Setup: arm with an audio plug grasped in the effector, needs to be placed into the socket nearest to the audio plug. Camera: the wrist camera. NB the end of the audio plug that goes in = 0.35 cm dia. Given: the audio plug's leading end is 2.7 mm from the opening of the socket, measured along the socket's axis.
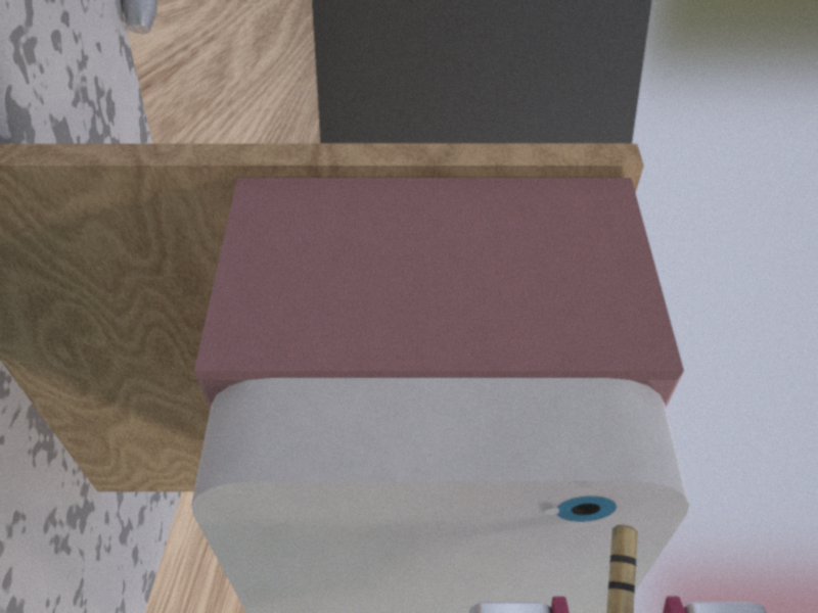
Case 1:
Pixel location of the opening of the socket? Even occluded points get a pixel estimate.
x=585, y=509
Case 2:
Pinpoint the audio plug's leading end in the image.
x=625, y=526
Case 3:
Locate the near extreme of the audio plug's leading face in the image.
x=624, y=524
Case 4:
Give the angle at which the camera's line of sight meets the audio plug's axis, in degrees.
77
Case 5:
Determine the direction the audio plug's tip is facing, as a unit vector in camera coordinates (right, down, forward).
[0.18, -0.88, 0.45]
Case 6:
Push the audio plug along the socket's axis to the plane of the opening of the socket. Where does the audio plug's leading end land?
x=621, y=508
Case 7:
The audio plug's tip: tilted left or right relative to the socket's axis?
Right
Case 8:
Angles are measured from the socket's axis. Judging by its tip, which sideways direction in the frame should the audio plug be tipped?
Left
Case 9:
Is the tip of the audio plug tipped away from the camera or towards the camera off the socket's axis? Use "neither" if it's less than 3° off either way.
Towards
